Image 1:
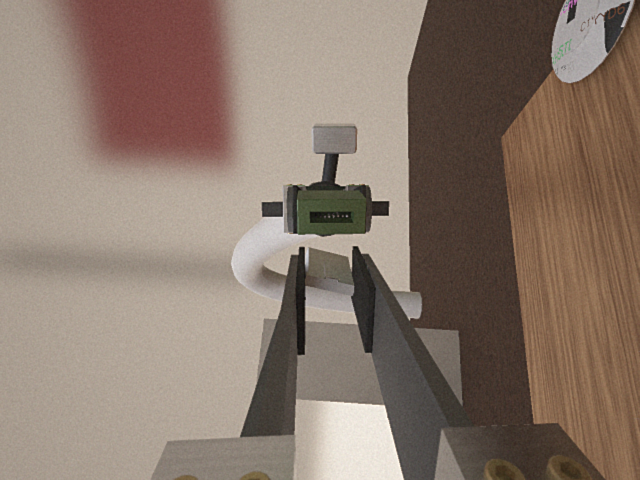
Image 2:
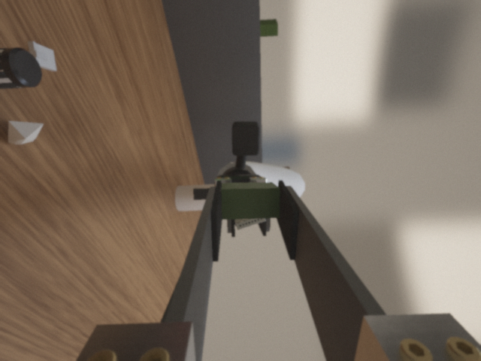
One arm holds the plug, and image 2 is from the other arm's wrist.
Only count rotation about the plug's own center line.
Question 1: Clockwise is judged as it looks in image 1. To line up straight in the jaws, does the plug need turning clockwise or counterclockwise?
Counterclockwise
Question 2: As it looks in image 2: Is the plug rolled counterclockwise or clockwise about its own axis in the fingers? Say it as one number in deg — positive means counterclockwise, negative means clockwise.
+16
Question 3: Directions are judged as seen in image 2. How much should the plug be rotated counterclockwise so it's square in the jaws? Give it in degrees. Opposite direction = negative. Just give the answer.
-16
